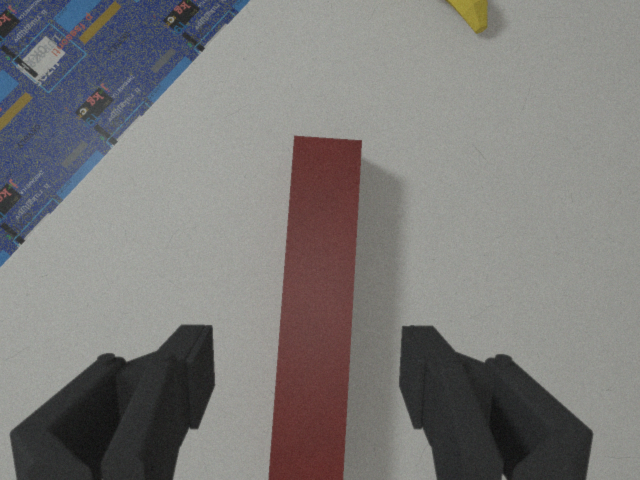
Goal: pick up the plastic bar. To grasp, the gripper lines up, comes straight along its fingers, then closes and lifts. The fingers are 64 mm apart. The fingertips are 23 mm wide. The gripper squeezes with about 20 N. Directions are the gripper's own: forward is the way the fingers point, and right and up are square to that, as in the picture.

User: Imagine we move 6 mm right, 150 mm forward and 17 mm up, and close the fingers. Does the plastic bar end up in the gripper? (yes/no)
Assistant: yes

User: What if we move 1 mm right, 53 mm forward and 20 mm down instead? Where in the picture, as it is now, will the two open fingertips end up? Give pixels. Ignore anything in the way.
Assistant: (241, 341) and (378, 342)

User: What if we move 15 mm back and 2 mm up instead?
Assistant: (202, 370) and (408, 371)

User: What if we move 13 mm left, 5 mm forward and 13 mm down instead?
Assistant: (182, 382) and (360, 382)

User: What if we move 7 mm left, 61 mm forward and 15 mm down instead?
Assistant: (227, 324) and (360, 325)
